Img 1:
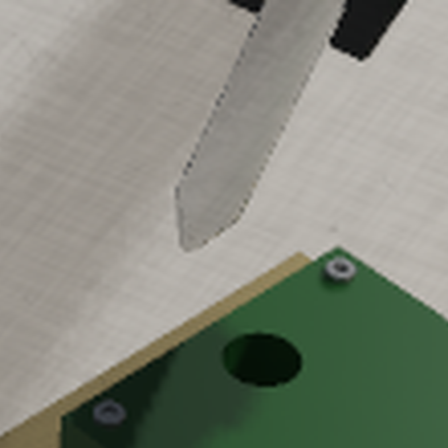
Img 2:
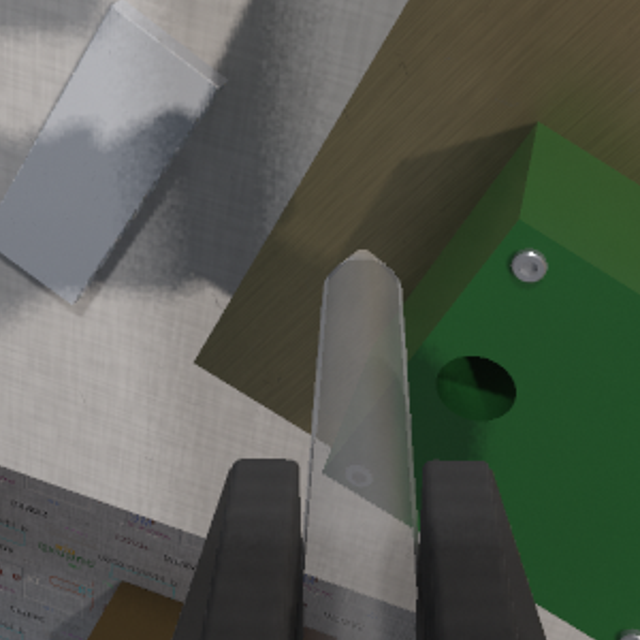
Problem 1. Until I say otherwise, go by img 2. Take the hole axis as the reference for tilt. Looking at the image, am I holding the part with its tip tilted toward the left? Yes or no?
Yes

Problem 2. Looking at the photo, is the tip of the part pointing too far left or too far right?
It's pointing too far left.

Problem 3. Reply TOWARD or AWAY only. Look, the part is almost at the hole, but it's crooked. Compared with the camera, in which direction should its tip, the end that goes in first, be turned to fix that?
TOWARD

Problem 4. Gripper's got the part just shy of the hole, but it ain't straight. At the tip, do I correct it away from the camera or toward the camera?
Toward

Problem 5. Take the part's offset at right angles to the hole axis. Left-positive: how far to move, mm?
-24.3 mm

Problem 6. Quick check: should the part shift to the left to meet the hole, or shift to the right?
It should shift to the right.

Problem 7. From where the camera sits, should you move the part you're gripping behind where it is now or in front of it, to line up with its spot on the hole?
Behind
